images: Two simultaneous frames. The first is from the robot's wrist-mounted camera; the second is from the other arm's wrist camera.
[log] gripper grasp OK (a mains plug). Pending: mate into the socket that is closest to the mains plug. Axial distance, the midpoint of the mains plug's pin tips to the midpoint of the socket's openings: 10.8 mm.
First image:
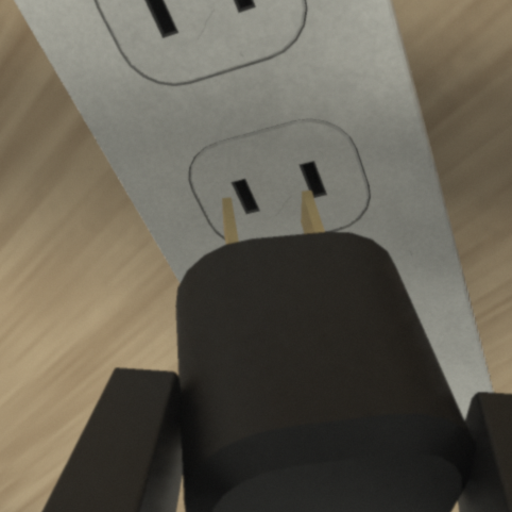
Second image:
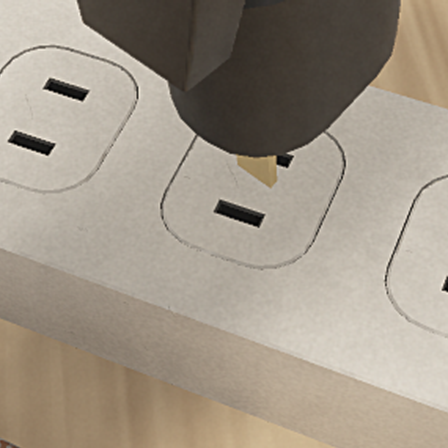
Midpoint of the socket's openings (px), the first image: (279, 188)
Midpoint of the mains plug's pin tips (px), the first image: (266, 208)
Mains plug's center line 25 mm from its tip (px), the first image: (293, 323)
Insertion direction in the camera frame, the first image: [0.09, -0.59, 0.80]
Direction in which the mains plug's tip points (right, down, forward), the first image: [-0.13, -0.58, 0.81]
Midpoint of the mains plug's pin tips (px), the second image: (286, 144)
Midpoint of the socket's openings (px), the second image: (254, 183)
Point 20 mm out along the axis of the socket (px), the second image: (266, 90)
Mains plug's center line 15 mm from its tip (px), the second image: (283, 82)
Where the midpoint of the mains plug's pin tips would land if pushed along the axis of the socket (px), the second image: (278, 191)
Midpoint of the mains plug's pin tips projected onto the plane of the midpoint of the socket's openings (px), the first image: (271, 170)

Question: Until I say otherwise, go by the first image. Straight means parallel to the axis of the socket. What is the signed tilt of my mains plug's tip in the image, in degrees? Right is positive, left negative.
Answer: -12°

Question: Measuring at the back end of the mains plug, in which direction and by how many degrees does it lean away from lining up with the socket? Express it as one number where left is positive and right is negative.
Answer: -12°

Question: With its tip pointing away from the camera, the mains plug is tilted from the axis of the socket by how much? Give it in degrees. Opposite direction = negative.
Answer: 2

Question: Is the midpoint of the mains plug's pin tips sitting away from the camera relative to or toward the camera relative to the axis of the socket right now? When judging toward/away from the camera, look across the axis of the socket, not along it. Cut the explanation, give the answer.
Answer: Toward

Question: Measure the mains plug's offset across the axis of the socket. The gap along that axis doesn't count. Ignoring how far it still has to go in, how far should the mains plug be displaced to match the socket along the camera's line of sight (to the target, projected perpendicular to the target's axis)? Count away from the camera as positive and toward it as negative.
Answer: +3.7 mm

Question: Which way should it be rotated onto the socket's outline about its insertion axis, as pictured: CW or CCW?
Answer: CCW

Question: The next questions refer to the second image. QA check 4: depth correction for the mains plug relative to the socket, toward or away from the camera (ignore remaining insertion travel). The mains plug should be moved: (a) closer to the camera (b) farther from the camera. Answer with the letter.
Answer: b

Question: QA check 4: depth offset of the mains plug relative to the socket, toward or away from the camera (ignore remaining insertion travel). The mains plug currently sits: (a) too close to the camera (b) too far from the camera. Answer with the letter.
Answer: a
